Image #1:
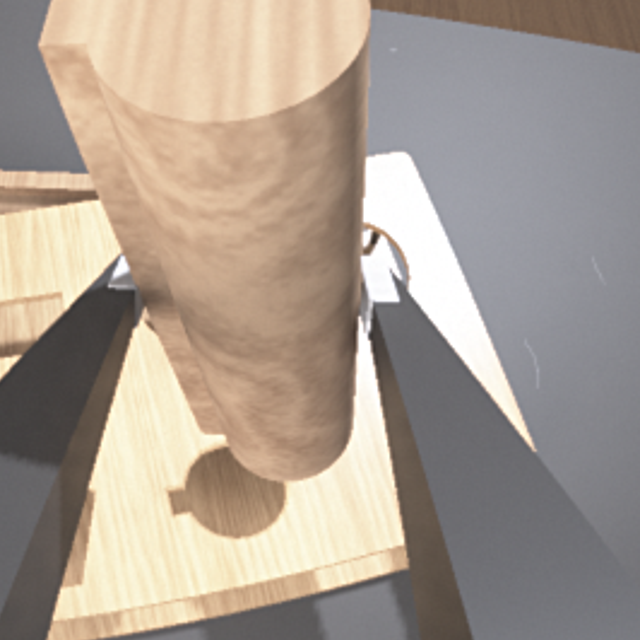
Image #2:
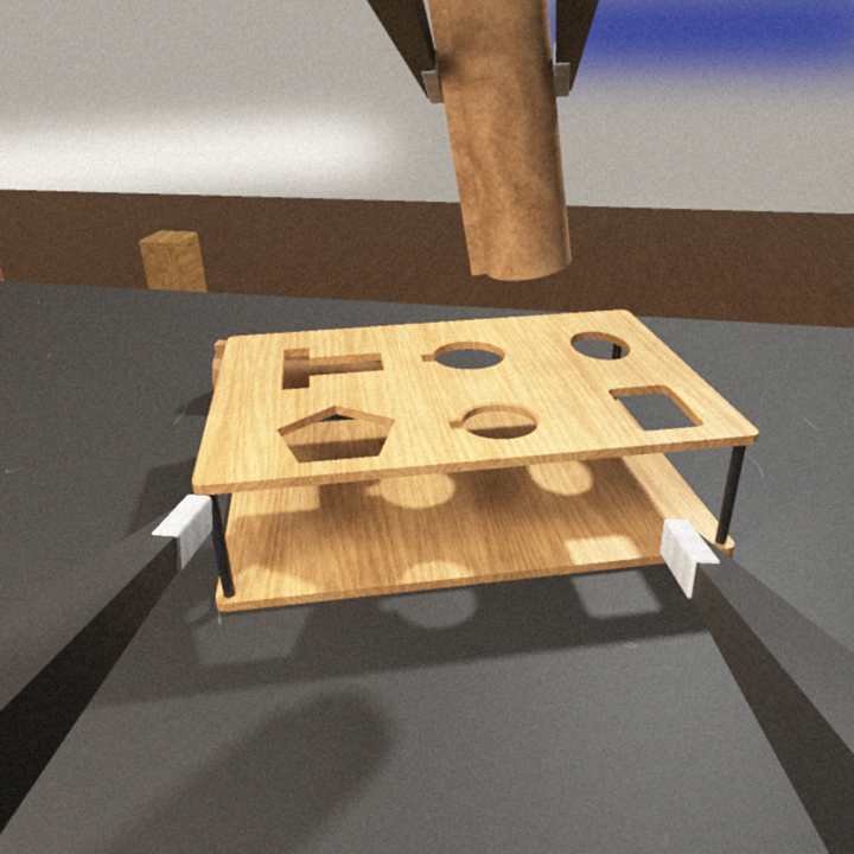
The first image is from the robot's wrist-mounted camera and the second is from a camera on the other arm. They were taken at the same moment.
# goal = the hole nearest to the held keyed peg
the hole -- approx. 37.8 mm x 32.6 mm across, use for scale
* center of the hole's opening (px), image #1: [236, 488]
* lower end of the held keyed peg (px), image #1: [288, 419]
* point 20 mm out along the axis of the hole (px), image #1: [239, 469]
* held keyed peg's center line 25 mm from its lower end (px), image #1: [282, 382]
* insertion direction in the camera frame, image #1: [-0.07, 0.62, 0.78]
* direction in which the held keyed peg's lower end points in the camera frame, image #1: [0.08, 0.59, 0.80]
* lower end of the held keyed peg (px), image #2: [528, 264]
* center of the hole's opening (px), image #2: [499, 419]
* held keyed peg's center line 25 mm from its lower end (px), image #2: [520, 199]
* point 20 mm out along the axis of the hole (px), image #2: [500, 377]
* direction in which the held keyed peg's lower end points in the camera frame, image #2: [0.18, 0.85, 0.49]
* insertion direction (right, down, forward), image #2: [0.02, 0.88, 0.48]
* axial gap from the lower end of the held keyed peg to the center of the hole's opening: 6.8 cm
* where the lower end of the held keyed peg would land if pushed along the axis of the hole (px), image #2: [521, 422]
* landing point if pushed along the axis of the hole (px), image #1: [265, 495]

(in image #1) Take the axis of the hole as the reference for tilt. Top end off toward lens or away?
toward

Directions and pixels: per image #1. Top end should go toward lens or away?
away

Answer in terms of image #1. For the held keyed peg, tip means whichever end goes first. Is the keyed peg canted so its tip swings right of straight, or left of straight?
Right

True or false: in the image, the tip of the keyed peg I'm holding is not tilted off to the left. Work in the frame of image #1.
True

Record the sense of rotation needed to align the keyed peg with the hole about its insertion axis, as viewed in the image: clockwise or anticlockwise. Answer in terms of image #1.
anticlockwise

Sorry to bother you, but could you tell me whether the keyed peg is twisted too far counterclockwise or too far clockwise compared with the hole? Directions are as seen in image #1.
Clockwise

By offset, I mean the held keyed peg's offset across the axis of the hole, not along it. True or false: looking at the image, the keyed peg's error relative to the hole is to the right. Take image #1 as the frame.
True

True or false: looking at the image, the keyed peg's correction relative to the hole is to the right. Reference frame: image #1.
False

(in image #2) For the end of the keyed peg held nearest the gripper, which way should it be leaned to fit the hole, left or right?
right

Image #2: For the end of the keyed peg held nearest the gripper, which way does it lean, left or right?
left
